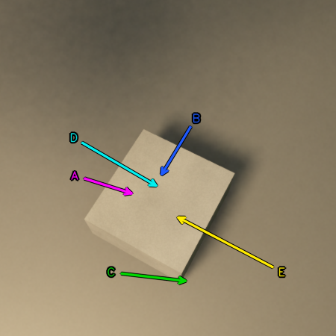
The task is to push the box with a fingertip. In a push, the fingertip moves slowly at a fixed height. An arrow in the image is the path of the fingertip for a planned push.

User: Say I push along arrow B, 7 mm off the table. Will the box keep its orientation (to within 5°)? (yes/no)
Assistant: no

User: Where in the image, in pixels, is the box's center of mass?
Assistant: [161, 204]

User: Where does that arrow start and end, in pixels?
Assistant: From [190, 127] to [161, 174]
